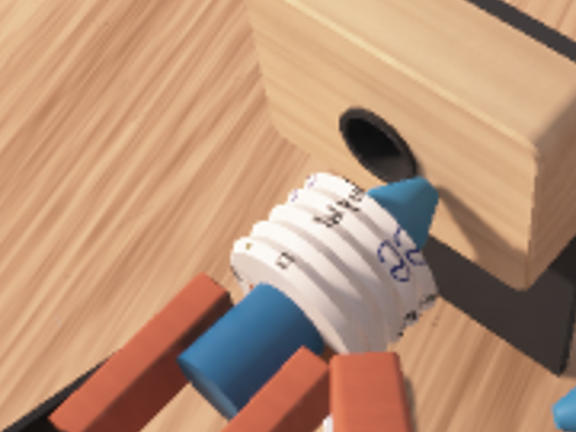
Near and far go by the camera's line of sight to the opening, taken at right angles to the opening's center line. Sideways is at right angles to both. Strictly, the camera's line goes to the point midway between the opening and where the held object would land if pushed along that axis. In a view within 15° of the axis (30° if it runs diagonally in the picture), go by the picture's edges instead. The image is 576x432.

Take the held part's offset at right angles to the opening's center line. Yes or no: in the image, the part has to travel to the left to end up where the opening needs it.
Yes
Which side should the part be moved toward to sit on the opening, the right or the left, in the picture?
left
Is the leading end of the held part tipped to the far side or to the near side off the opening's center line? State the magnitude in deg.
near side, 1°
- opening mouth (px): (375,150)
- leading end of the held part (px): (427,189)
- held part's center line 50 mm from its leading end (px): (275,332)
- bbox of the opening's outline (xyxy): [345, 119, 406, 180]
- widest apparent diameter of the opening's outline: 79 px
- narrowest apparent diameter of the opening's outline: 34 px
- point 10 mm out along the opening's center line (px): (348,177)
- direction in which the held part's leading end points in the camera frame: [0.65, -0.65, 0.39]
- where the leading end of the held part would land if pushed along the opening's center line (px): (430,186)
